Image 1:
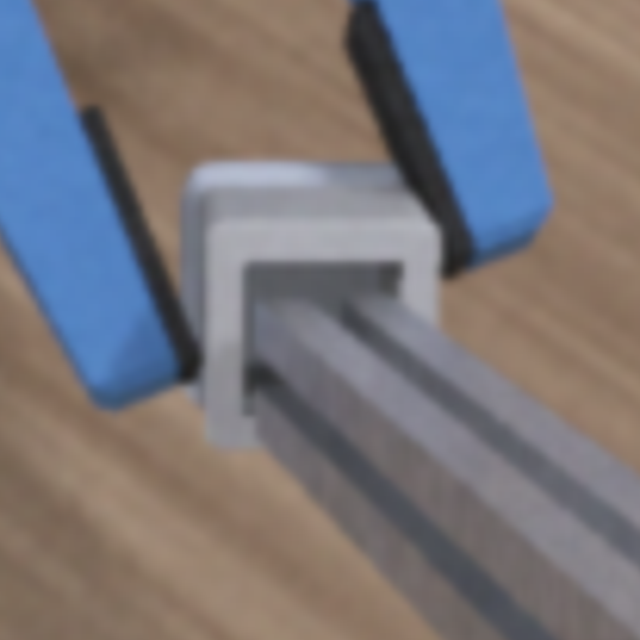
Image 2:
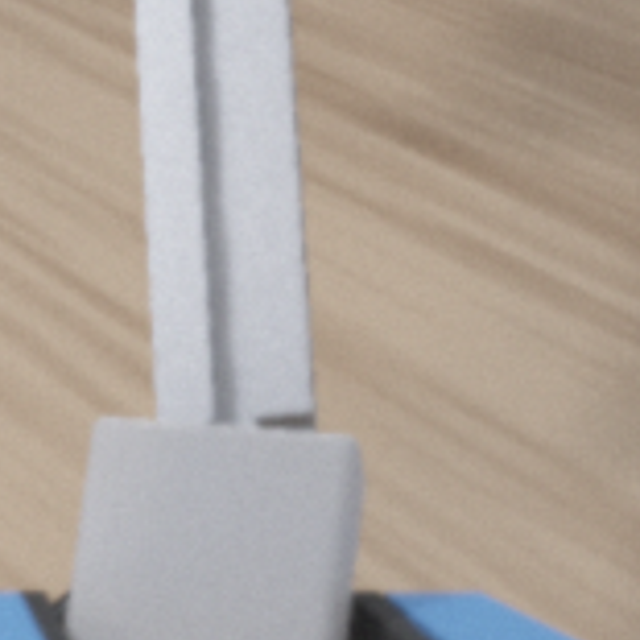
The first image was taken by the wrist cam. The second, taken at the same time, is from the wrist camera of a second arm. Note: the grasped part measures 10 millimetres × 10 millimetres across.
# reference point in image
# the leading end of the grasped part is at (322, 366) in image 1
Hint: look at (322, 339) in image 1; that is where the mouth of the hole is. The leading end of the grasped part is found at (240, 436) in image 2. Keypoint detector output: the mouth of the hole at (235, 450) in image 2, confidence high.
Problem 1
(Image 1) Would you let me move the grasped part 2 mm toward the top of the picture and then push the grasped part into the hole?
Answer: No. Swing the grasped part's rear end 11° to the left, pivoting on its tip. Then make that move, and slide it straight in.
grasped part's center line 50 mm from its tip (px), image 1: (548, 567)
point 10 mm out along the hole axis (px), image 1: (331, 365)
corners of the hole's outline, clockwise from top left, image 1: (243, 260), (402, 260), (398, 416), (242, 416)
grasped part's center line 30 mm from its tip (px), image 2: (216, 28)
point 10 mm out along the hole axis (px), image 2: (255, 306)
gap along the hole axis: 1 mm
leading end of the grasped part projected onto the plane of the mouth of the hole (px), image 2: (238, 454)
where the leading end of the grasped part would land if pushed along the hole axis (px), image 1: (321, 362)
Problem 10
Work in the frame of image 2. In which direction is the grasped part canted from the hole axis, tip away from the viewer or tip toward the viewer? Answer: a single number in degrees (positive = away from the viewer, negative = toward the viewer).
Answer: -3
